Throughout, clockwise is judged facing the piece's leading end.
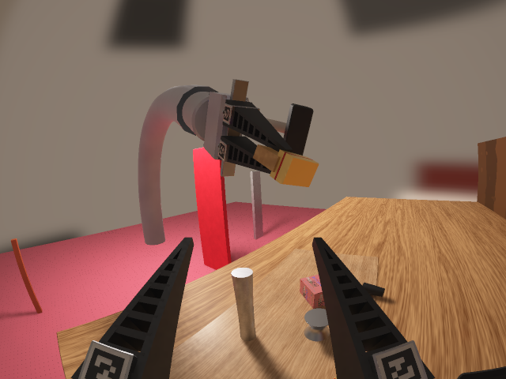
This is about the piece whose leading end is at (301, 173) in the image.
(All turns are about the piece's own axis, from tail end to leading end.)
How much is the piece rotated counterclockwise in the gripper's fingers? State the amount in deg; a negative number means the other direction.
-11

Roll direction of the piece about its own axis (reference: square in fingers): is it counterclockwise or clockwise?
clockwise

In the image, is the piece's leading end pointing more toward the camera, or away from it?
toward
